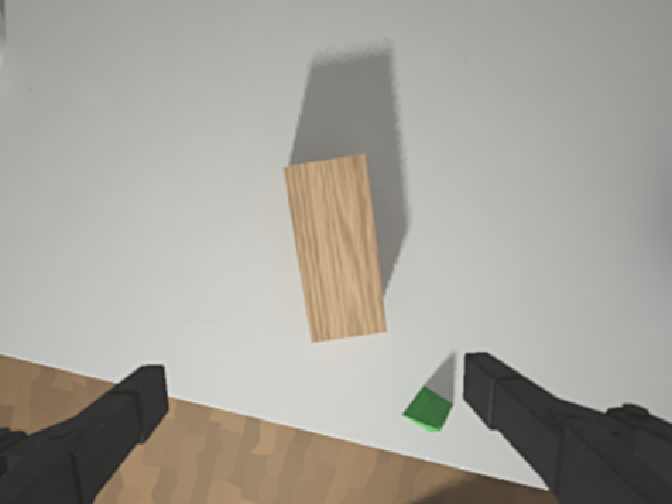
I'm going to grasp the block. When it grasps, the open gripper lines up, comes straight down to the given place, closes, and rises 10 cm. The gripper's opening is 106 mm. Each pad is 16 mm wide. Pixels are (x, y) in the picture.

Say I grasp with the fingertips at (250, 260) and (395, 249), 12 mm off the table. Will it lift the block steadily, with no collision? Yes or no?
Yes
